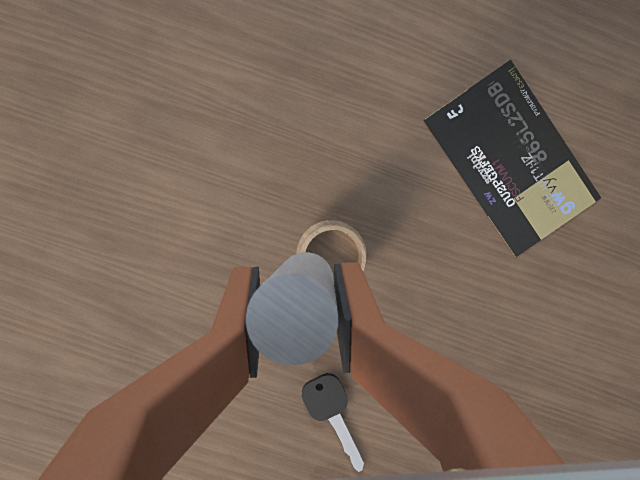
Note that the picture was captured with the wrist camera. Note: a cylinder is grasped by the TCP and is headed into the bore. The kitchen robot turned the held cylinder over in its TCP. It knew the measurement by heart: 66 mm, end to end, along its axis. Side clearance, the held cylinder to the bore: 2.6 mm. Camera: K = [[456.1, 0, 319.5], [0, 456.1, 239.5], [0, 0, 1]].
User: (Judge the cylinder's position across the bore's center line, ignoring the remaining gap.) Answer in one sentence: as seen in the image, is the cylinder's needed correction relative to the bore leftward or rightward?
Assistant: Its needed correction is rightward.
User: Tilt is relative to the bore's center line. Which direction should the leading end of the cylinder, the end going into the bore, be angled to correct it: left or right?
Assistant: left
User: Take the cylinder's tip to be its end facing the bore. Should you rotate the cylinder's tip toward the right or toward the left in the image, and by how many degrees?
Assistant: Toward the left, 2°
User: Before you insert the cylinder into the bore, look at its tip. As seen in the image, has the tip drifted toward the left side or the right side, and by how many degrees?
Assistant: The right side, 2 degrees
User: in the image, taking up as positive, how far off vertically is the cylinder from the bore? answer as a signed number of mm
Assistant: -5 mm
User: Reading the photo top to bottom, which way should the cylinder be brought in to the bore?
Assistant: Toward the top
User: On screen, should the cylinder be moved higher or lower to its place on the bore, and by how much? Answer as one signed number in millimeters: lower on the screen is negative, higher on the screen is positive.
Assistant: +5 mm
